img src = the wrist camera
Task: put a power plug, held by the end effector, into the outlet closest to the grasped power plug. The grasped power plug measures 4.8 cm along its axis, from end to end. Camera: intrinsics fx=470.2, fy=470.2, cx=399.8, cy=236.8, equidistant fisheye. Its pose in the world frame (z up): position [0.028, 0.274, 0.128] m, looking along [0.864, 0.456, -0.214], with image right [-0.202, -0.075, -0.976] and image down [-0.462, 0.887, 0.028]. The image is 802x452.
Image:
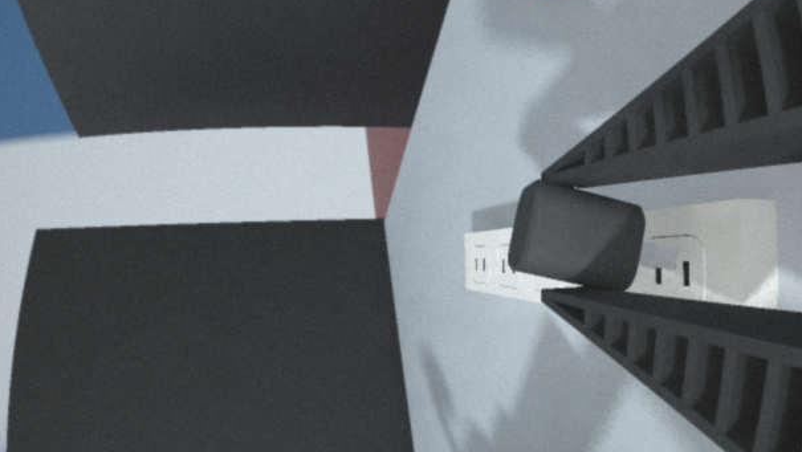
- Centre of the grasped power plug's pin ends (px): [666, 260]
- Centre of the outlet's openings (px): [672, 273]
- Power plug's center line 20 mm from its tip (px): [610, 246]
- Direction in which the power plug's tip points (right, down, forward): [0.98, 0.22, -0.05]
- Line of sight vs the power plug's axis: 61 deg
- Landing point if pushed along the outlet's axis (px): [672, 259]
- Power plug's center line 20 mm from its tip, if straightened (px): [617, 263]

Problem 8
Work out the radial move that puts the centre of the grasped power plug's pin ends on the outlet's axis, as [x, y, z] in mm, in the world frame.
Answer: [-1.9, 3.7, 0.0]

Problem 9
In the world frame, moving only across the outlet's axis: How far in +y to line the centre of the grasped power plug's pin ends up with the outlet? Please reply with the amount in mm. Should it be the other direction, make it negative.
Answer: 3.7

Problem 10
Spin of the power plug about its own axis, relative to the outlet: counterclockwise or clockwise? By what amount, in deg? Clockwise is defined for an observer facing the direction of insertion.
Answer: Clockwise, 2 deg

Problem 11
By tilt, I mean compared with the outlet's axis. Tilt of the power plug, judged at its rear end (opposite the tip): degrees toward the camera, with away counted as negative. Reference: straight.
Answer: -14°

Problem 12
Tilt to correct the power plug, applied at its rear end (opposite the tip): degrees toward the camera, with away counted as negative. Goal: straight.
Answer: 14°

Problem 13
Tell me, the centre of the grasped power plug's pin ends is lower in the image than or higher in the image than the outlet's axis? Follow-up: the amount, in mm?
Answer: Higher, 4.1 mm

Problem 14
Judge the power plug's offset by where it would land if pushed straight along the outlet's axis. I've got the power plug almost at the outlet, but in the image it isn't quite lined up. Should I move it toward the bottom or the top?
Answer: bottom

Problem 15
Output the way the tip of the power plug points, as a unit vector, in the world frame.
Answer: [-0.34, 0.09, -0.93]

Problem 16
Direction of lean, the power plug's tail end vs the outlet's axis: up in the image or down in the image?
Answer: Up

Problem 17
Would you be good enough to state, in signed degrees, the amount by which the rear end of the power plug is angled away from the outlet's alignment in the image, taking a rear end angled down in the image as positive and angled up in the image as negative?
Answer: -16°

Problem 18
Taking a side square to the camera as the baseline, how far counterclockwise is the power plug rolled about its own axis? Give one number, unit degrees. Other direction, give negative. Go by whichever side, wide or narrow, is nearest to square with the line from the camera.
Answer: 5

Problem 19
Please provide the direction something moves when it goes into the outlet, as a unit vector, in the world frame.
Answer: [0.00, 0.00, -1.00]
